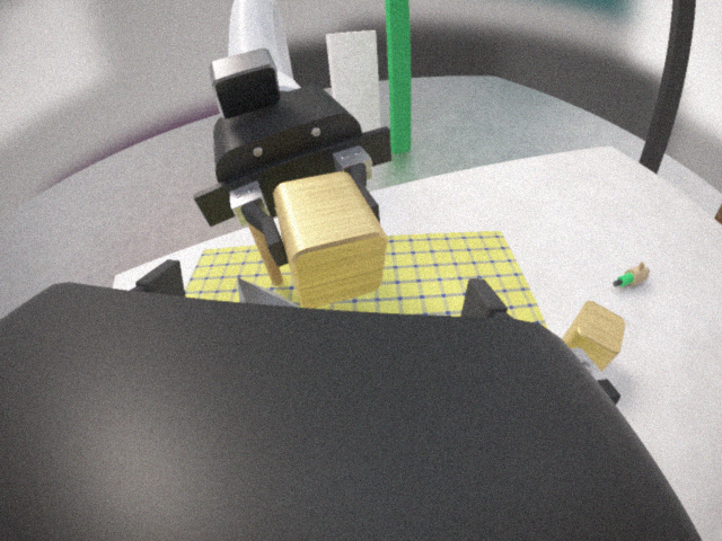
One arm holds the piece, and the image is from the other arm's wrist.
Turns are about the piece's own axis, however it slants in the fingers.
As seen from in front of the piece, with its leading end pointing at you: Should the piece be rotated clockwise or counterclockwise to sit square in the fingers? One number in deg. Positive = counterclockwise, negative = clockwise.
8
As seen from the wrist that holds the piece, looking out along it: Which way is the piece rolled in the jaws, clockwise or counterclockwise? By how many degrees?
Counterclockwise, 8°
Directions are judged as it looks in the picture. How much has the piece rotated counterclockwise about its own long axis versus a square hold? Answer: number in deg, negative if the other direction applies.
-8
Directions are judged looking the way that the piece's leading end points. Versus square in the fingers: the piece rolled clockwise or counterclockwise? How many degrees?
Counterclockwise, 8°
